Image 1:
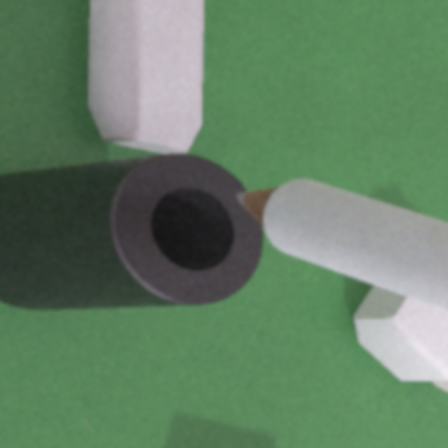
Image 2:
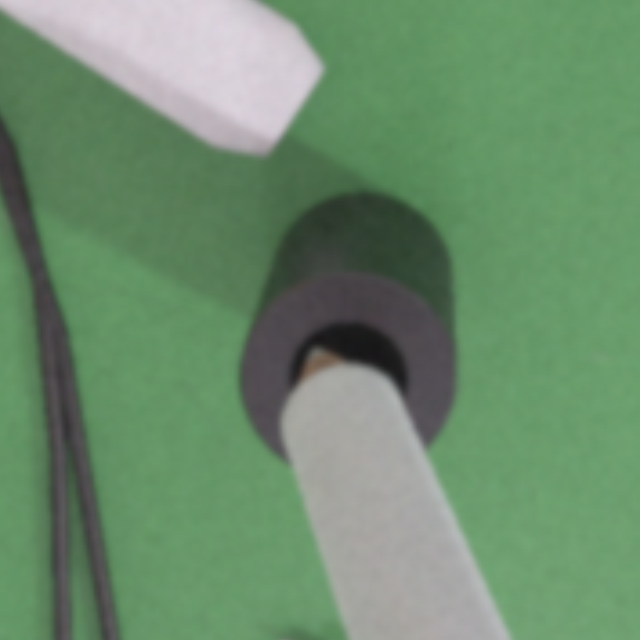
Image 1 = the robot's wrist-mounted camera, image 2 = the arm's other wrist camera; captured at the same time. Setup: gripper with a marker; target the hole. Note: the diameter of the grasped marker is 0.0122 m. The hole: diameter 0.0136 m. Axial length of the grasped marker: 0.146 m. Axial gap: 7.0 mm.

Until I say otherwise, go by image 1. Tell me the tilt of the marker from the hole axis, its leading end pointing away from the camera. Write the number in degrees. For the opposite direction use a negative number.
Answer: 4
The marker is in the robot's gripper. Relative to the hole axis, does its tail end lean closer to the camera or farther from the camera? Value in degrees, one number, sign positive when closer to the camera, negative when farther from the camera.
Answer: 4
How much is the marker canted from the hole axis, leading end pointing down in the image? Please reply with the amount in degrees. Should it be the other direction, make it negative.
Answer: -16
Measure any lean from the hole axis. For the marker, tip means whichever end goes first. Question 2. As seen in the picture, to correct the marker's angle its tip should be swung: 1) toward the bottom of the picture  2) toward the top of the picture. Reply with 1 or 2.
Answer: 1
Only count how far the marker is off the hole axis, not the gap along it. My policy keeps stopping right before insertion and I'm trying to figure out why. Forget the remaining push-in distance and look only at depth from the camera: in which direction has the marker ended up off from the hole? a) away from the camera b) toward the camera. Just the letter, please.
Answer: a
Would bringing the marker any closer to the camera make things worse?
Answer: No
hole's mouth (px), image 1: [194, 229]
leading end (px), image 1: [239, 196]
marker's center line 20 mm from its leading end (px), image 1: [322, 224]
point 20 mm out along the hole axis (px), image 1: [280, 222]
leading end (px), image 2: [316, 354]
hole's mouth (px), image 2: [348, 379]
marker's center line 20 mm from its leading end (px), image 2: [351, 444]
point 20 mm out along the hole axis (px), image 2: [339, 440]
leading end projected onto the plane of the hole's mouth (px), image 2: [320, 335]
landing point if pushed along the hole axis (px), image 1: [210, 199]
